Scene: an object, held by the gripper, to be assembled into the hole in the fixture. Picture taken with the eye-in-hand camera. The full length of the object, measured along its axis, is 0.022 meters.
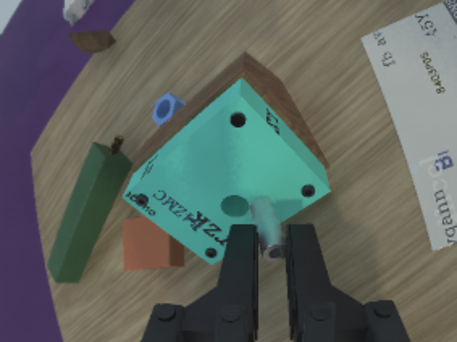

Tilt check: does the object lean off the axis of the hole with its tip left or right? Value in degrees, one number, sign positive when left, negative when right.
11
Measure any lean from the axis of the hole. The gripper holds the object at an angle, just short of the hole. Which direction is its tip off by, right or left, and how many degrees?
Left, 11 degrees
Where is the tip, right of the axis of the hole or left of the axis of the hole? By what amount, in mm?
9.1 mm right
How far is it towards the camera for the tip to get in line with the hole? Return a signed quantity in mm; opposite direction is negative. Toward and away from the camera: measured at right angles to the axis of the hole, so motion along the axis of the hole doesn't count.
-1.2
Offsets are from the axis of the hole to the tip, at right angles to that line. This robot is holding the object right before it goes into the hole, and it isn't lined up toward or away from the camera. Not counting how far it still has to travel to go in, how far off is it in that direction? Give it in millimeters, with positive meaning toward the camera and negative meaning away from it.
+1.2 mm
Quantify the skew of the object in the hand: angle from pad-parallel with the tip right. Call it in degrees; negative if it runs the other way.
-11
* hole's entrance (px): (234, 206)
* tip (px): (261, 207)
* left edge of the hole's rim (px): (220, 205)
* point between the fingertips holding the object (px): (272, 242)
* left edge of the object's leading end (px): (249, 208)
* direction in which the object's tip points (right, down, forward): [-0.19, -0.57, 0.80]
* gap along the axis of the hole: 1.2 mm
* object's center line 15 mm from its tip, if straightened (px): (261, 238)
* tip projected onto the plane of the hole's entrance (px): (261, 205)
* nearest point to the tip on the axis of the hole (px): (234, 208)
